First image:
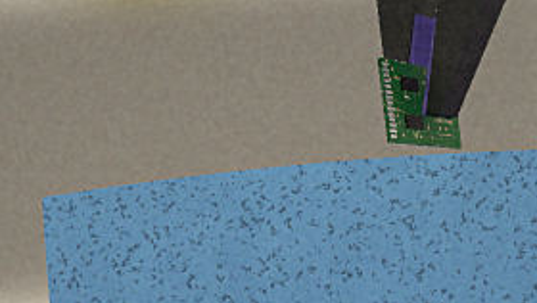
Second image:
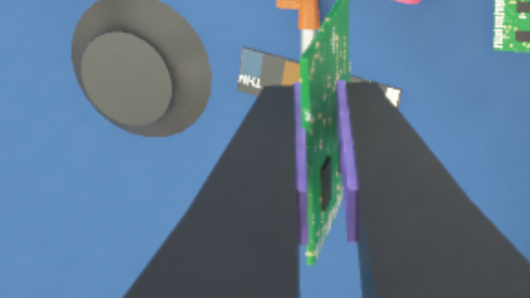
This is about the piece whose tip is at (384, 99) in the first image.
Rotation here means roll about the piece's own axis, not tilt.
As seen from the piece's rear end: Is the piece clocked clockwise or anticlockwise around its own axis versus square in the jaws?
clockwise
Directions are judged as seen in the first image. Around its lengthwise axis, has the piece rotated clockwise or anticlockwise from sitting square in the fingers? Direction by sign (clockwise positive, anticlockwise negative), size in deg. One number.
-18
